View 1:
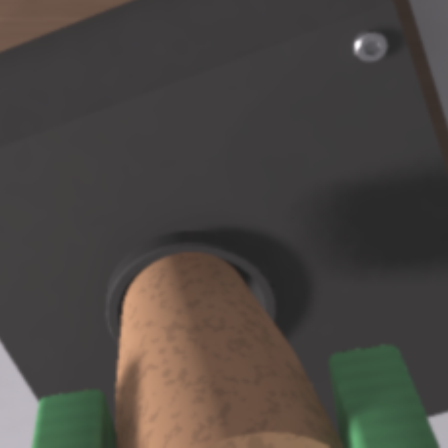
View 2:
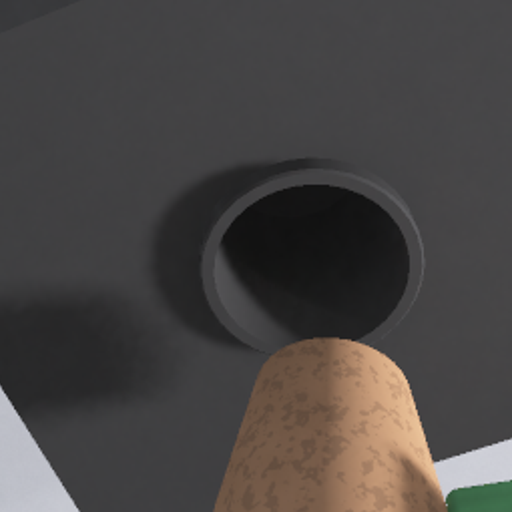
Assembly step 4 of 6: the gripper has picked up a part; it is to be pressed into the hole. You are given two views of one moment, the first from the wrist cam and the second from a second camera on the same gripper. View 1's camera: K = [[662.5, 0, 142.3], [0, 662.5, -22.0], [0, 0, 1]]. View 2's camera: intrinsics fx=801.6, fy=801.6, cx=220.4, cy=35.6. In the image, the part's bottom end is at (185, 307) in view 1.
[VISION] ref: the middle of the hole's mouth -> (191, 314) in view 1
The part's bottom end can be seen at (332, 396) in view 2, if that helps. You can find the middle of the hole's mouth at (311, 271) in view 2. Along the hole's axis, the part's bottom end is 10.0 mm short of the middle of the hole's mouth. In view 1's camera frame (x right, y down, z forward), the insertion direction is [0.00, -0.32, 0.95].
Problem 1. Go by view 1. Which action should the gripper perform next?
Tilt the part's back end 8° to the left and 5° away from the viewer, pivoting on its leading end. Move the part 0.9 mm to the right and 11.8 mm away from the viewer. Then guide it straight in.
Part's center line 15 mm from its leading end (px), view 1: (206, 385)
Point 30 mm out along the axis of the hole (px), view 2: (344, 453)
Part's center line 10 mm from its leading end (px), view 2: (331, 466)
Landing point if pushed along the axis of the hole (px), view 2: (322, 342)
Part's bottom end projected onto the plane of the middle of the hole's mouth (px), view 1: (181, 260)
